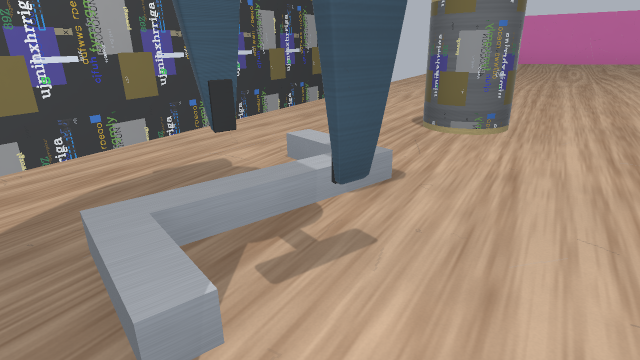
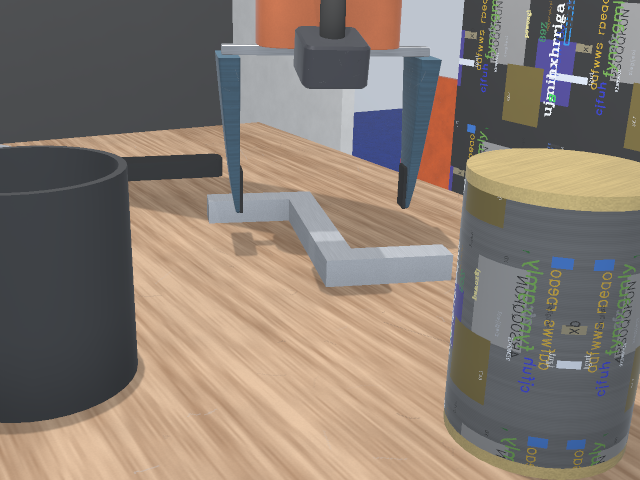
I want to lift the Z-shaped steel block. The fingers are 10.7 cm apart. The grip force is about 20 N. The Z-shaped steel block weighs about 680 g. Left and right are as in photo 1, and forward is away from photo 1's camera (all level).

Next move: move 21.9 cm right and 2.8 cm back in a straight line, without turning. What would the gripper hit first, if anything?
The mug
